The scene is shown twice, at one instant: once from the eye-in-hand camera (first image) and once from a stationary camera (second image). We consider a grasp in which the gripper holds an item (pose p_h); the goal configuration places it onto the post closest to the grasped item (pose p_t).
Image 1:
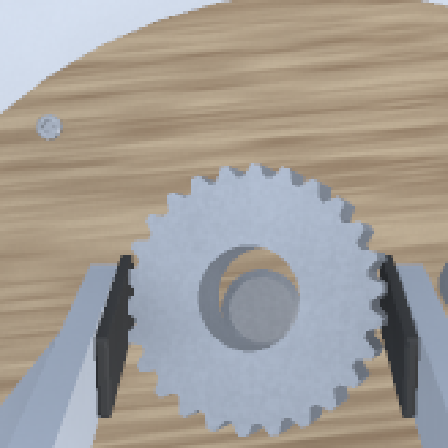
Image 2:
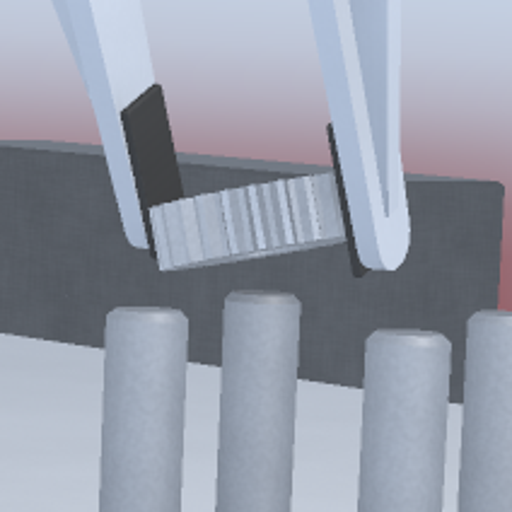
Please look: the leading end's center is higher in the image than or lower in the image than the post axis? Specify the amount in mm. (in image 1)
Higher, 1.6 mm

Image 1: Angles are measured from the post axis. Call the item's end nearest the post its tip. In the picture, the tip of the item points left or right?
right

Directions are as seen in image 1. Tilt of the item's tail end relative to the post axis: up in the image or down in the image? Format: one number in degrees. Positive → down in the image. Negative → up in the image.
1

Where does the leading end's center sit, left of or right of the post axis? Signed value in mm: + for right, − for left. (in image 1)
0.4
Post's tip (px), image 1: (261, 309)
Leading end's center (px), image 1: (265, 296)
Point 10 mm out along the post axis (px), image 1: (262, 310)
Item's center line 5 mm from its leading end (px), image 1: (255, 297)
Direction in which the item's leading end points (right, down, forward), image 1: [0.24, 0.15, 0.96]
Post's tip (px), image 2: (262, 292)
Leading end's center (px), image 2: (273, 251)
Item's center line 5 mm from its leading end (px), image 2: (266, 214)
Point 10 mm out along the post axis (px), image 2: (266, 219)
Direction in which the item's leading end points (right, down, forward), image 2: [0.17, 0.98, 0.05]
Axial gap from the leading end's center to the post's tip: 5.6 mm
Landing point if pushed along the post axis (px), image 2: (271, 292)
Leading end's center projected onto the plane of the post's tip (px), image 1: (265, 296)
